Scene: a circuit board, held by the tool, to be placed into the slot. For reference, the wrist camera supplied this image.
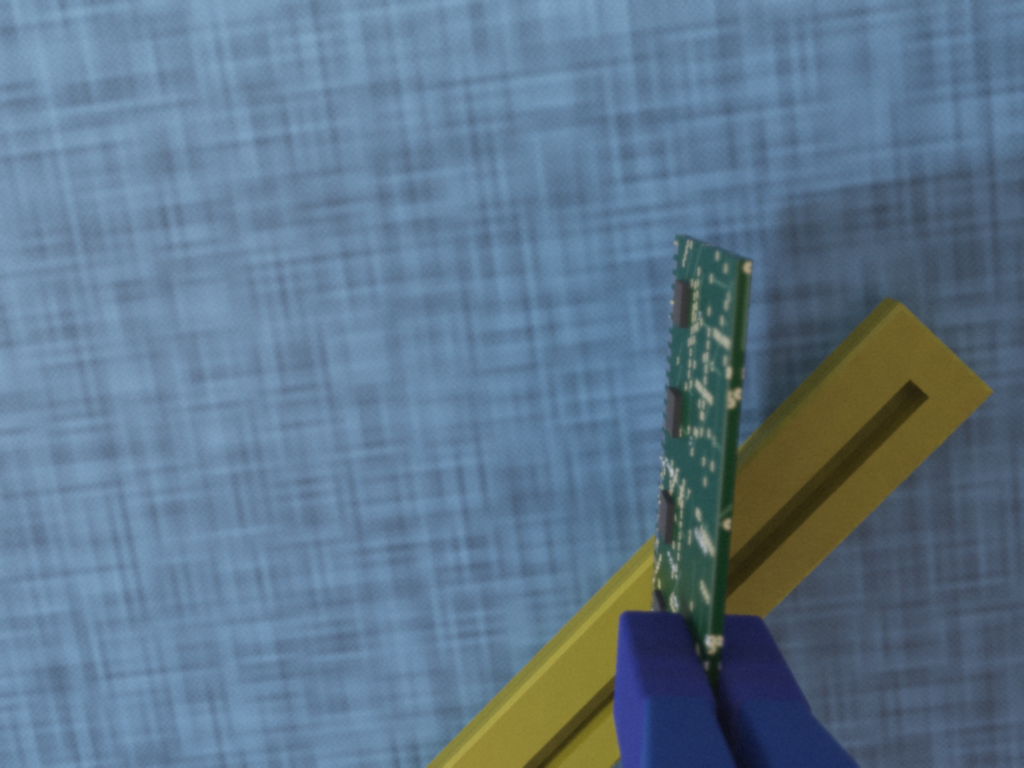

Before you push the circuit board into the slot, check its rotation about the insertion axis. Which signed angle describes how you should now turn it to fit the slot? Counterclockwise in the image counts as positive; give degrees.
-40°
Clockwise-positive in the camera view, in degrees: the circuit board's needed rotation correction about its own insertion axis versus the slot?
40°
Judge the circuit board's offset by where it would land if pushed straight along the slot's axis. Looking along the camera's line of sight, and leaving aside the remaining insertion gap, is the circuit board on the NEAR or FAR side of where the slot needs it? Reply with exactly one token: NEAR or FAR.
NEAR
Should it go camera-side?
No.
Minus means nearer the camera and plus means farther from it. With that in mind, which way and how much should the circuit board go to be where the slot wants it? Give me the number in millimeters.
+10.2 mm
